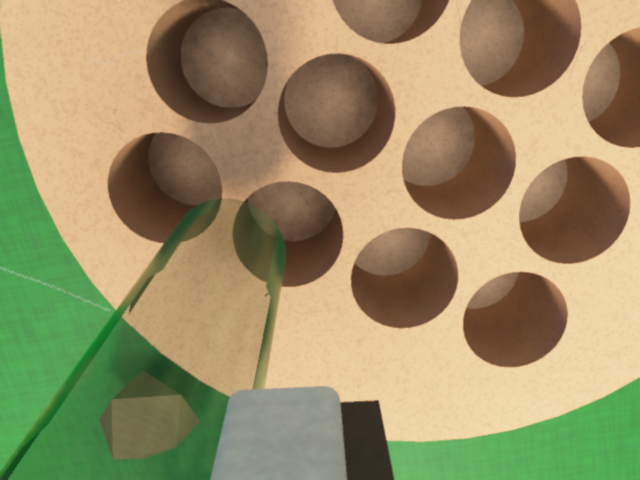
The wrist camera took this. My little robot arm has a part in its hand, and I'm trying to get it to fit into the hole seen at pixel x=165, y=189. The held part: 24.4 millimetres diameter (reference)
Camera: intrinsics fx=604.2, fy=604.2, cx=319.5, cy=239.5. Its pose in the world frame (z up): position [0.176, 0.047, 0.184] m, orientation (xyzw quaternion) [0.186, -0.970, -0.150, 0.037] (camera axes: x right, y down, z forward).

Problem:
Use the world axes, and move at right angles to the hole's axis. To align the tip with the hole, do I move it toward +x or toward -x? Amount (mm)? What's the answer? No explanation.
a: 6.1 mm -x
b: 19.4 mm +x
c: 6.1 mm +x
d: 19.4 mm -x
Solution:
b

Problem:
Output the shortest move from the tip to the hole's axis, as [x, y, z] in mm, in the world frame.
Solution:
[19.4, -2.2, 0.0]

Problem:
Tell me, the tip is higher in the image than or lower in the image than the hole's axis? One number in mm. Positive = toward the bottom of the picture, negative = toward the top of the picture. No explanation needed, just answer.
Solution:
9.3

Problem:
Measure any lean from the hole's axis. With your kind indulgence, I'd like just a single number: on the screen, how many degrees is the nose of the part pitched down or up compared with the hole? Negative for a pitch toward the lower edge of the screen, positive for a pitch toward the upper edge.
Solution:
+2°

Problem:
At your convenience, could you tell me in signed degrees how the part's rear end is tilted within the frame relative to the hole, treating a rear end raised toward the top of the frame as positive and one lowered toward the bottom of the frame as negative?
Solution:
-2°

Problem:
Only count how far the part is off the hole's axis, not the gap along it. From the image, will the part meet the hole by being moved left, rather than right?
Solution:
Yes

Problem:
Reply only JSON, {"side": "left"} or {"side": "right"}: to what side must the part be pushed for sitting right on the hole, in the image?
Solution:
{"side": "left"}

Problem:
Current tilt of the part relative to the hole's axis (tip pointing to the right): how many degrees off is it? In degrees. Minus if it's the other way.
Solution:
1

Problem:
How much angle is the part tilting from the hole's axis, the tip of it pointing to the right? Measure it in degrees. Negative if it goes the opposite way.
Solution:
1

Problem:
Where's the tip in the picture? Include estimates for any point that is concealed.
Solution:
(229, 252)

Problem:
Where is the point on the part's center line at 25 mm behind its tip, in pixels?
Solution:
(207, 304)

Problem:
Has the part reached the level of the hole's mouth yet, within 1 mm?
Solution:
no

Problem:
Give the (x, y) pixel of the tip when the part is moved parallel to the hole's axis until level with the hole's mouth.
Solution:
(239, 226)

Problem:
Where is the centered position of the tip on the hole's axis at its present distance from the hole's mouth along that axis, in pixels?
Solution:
(144, 210)
